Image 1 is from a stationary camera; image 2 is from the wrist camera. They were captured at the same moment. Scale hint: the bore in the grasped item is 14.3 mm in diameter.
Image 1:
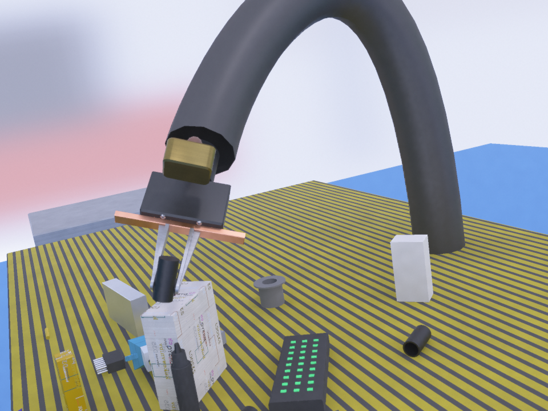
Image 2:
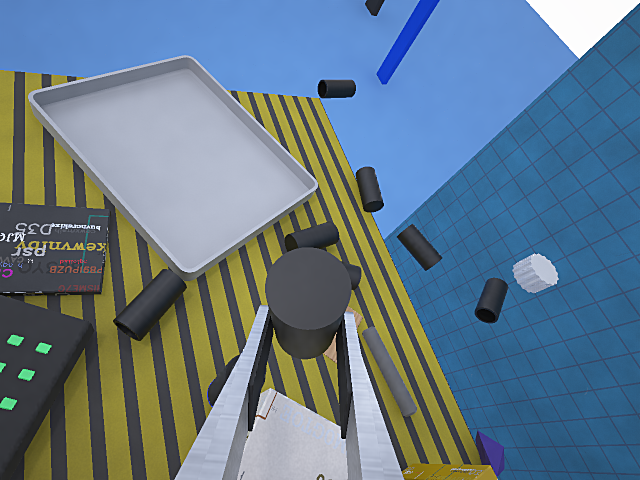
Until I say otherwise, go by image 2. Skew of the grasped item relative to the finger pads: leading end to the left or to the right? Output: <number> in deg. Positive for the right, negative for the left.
0
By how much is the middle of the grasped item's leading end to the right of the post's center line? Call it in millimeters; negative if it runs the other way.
3.9
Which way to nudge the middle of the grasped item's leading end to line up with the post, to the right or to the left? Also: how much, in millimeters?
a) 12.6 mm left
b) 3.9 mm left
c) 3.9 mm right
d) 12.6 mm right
b
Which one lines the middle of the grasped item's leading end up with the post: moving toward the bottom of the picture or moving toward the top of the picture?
Down
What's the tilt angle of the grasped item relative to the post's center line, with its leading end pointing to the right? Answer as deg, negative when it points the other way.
19
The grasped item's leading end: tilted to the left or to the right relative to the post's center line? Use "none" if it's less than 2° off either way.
Right
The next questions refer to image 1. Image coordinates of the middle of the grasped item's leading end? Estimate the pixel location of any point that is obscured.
[162, 299]
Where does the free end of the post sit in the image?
[176, 343]
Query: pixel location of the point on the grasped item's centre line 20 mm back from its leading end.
[166, 277]
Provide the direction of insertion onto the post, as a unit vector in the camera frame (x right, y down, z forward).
[0.15, 0.96, 0.22]
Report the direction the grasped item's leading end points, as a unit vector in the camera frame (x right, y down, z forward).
[-0.18, 0.98, 0.12]
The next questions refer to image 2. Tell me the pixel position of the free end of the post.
[256, 365]
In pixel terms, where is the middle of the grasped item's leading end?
[305, 328]
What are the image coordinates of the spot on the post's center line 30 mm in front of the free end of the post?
[279, 346]
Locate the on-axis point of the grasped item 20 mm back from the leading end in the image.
[306, 309]
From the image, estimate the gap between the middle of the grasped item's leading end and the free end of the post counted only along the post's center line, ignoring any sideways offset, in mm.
43.6
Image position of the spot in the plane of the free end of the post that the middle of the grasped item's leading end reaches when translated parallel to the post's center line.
[266, 360]
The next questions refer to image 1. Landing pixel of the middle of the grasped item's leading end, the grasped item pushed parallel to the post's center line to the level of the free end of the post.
[171, 345]
